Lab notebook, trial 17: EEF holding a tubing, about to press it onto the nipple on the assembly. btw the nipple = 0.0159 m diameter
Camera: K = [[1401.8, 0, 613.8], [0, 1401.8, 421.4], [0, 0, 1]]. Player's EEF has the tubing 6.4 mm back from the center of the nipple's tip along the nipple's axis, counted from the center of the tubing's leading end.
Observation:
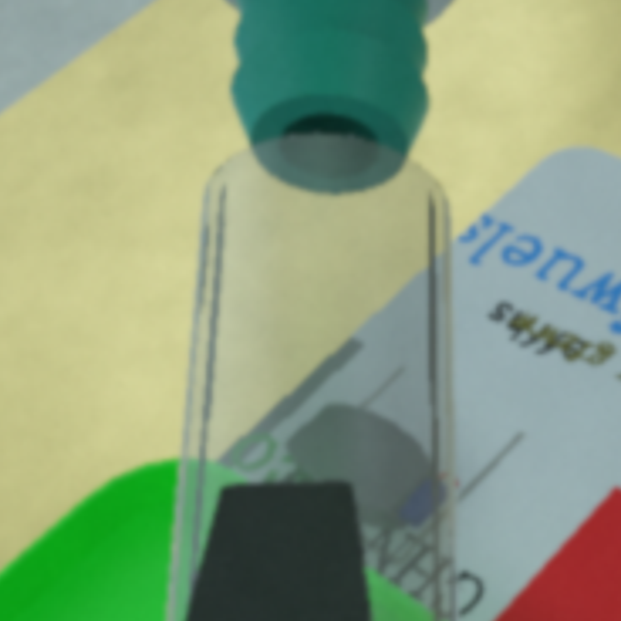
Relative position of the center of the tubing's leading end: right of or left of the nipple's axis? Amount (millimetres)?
0 mm

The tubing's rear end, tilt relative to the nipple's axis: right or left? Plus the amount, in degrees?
0°

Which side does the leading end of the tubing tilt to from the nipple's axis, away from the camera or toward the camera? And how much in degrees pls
0°
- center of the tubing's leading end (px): (329, 211)
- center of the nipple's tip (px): (330, 146)
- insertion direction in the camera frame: [-0.08, -0.88, 0.47]
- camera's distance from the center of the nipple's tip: 11.6 cm
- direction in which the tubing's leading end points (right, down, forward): [-0.07, -0.88, 0.47]
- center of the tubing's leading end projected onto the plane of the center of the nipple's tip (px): (330, 146)
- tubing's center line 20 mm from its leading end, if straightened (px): (323, 440)
